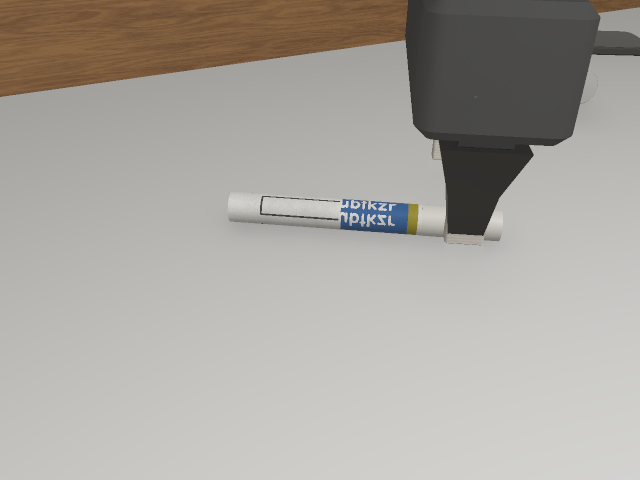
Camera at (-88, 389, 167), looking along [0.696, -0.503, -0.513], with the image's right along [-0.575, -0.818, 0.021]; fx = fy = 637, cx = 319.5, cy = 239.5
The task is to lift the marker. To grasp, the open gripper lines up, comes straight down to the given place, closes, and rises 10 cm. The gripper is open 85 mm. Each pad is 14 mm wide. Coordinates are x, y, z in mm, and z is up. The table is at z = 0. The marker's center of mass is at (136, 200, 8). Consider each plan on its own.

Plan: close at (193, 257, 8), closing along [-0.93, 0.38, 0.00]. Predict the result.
A finger catches its edge, and pushes it aside.

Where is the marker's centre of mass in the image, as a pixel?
(363, 215)

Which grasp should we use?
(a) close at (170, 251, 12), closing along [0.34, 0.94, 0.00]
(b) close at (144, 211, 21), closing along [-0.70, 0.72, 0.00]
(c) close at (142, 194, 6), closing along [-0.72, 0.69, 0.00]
(c)

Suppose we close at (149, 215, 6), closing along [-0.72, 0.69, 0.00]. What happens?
It's held firmly, and lifts cleanly.

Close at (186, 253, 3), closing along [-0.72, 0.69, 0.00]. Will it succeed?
Yes.
